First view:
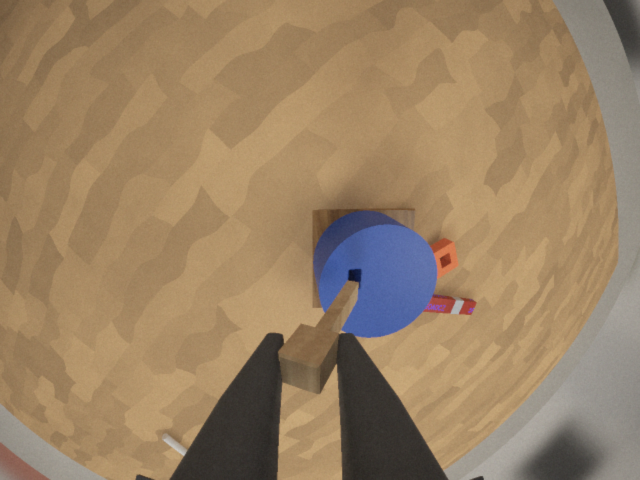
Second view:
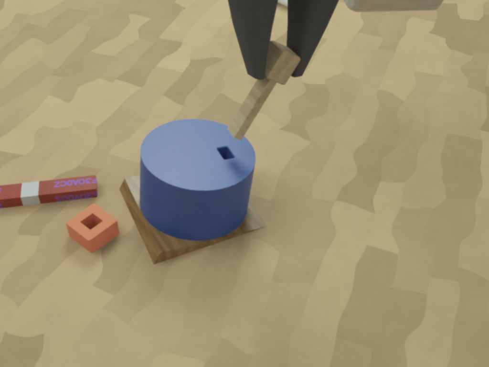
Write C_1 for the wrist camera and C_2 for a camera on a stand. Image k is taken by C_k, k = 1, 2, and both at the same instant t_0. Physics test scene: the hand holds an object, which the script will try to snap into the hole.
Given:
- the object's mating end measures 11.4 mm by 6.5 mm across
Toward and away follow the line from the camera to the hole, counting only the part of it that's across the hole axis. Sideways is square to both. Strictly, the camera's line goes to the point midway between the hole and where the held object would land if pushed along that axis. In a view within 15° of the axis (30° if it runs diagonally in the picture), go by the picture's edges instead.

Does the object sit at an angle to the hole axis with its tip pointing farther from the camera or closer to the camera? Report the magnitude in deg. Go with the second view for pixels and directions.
closer, 17 deg
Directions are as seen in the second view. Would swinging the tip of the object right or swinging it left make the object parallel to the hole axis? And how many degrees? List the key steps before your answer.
Tip at (234, 134)
50 mm back along its center line: (273, 70)
If it were straight, that would be at (243, 69)
The difference has a component of 30.7 px right
At about 1.59 px/mm, that's 30.7 / 1.59 = 19.3 mm
Its rear end leans asin(19.3 / 50) = 23° that way, so its tip points left
Final answer: right, 23 deg
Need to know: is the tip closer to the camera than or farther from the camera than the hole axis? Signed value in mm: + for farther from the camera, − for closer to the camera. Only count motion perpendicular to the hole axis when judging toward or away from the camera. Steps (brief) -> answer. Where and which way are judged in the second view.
The second view: tip at (234, 134), hole at (225, 152)
The first view: tip at (352, 290), hole at (354, 279)
Let g be the gap along the axis, d the offset away from the second view's camera, and s the offset to the right in the second view
s ≈ 4.1 mm
In the second view it looks 12.6 mm out along the axis: 0.79 g + 0.61 d = 12.6
In the first view it looks -4.0 mm across the axis (right is positive): -0.84 d - 0.55 s = -4.0
Solving: g = 14.3 mm, d = 2.1 mm
Final answer: 2.1
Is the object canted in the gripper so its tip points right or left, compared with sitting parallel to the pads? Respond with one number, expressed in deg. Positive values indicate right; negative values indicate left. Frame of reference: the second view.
-24
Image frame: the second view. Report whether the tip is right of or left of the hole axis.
right
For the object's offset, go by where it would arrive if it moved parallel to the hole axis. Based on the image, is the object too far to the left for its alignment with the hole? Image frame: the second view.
No
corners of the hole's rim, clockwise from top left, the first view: (348, 269), (361, 269), (360, 288), (347, 289)
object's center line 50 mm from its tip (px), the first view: (316, 348)
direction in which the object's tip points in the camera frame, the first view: [0.40, -0.32, 0.86]
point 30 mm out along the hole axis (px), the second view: (230, 116)
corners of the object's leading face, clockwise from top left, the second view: (226, 129), (234, 131), (241, 140), (234, 138)
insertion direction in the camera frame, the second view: [-0.12, 0.75, 0.65]
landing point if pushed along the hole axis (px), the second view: (231, 151)
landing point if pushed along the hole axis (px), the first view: (347, 279)
